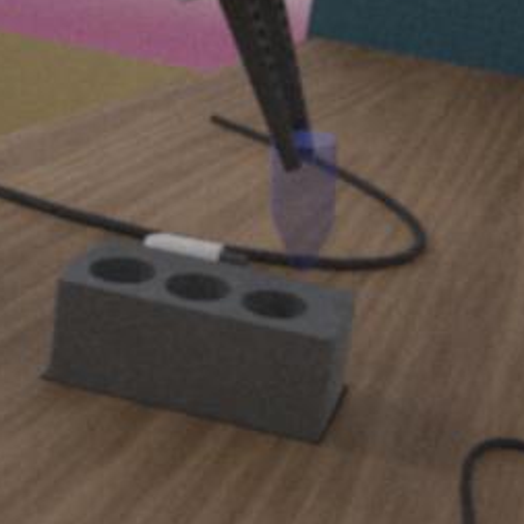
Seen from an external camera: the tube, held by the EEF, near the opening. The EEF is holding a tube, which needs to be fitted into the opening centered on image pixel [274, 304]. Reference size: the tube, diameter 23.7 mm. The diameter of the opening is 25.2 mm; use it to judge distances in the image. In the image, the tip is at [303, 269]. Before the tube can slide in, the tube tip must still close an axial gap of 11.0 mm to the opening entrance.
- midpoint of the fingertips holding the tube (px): [301, 161]
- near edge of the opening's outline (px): [272, 318]
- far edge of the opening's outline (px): [277, 290]
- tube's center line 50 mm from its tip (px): [304, 142]
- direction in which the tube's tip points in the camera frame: [-0.03, 0.96, 0.27]
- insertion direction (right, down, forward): [-0.16, 0.95, 0.26]
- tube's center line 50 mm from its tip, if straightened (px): [322, 143]
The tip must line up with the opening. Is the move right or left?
left
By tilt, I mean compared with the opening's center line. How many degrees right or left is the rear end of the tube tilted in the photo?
7.6° left.
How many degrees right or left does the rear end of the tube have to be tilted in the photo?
7.6° right.
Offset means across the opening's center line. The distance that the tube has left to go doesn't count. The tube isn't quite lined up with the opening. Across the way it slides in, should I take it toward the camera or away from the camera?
toward
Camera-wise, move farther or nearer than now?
Nearer
